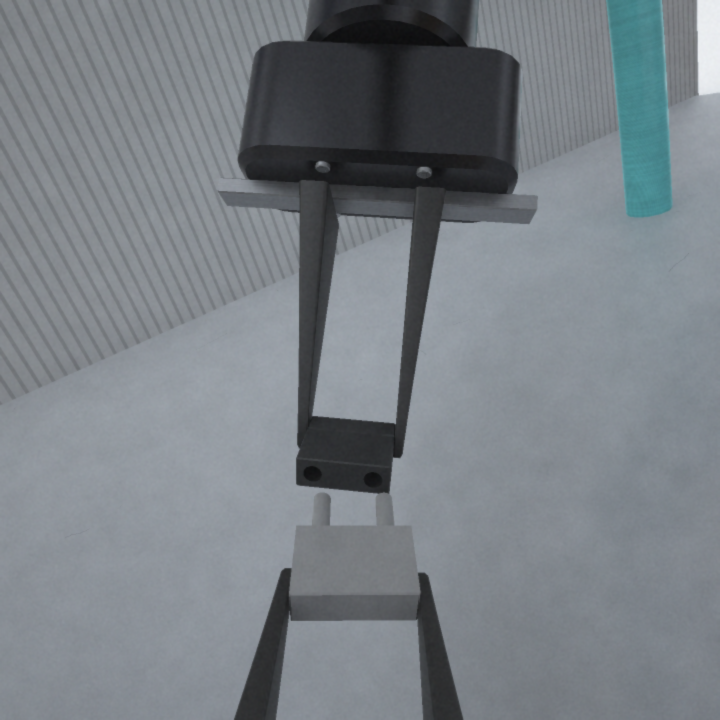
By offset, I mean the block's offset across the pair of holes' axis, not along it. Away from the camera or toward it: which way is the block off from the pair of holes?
away
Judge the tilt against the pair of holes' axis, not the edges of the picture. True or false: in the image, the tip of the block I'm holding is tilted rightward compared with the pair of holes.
False
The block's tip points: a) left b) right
a
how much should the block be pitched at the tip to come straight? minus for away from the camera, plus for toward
-4°
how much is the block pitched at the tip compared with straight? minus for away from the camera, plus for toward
+4°
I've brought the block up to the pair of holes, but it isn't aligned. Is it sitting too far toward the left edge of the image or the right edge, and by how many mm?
The right edge, 4 mm
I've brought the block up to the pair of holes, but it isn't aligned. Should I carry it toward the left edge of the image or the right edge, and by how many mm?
The left edge, 4 mm
